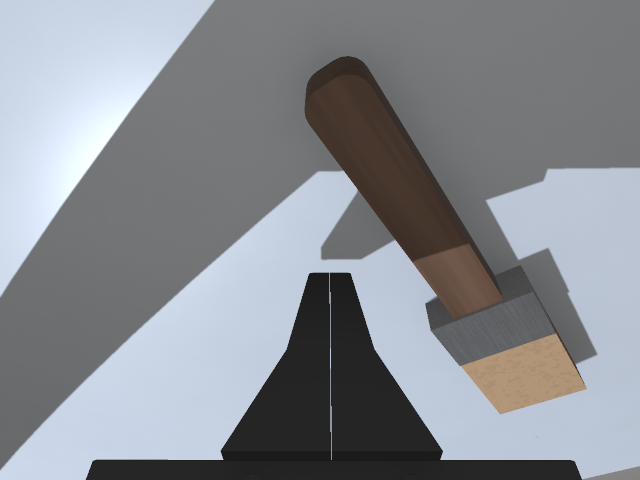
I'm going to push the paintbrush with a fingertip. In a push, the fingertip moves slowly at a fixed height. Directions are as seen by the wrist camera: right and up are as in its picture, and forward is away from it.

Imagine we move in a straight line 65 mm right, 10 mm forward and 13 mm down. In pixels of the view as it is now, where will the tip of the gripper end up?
(507, 310)

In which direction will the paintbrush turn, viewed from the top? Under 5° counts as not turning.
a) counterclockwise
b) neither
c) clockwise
b

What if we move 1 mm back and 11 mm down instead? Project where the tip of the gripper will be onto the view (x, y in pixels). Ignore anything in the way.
(329, 308)
